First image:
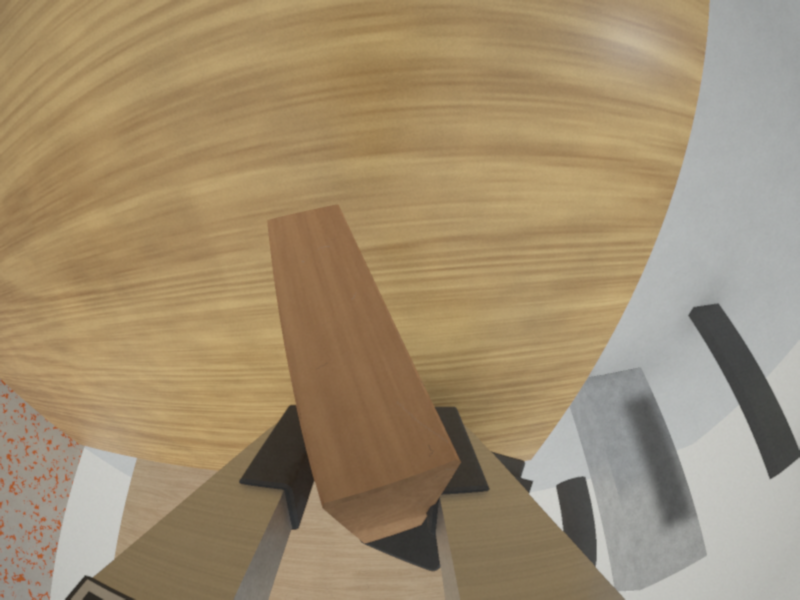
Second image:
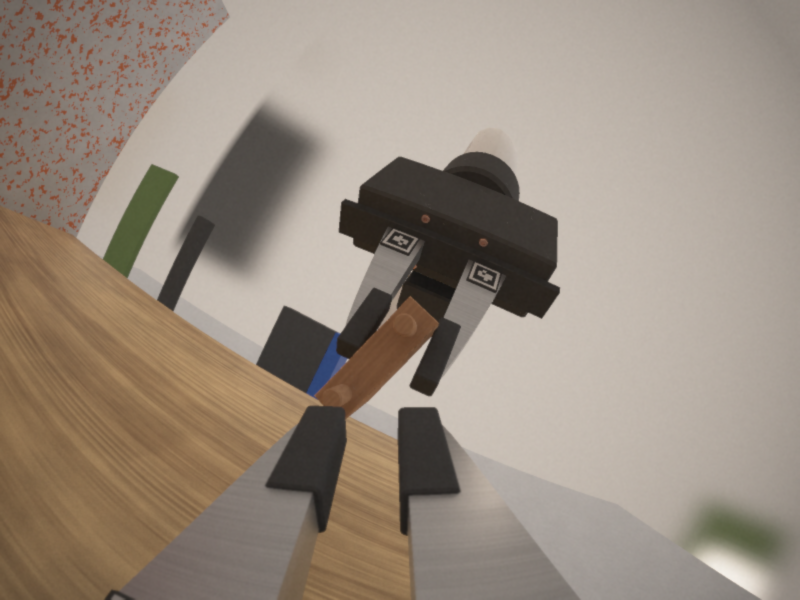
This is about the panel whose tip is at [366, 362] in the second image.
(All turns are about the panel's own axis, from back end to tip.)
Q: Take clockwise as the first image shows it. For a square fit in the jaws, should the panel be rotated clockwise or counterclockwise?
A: clockwise

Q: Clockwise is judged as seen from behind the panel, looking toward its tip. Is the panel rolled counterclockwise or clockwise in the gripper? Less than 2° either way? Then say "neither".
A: counterclockwise

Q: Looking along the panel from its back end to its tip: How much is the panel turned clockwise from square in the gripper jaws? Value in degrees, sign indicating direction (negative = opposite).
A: -20
